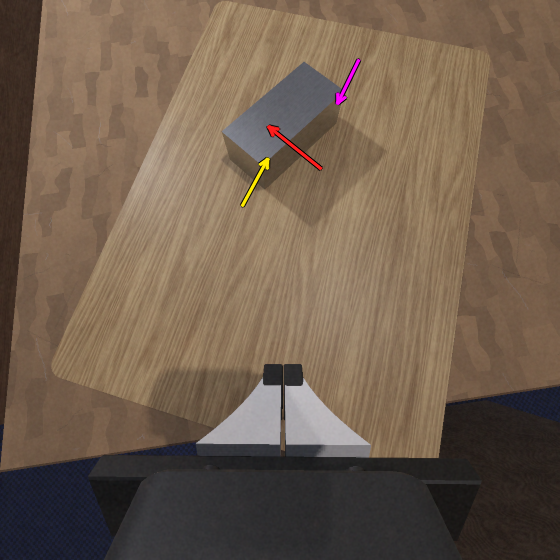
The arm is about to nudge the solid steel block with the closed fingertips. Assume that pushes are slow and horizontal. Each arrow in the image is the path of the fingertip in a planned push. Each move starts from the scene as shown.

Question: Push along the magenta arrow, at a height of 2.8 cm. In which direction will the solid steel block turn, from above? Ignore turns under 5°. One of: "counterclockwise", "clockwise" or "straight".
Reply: clockwise

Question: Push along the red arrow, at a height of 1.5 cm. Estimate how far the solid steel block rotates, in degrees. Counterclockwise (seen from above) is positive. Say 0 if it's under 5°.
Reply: -36

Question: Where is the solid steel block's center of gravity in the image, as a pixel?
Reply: [284, 127]
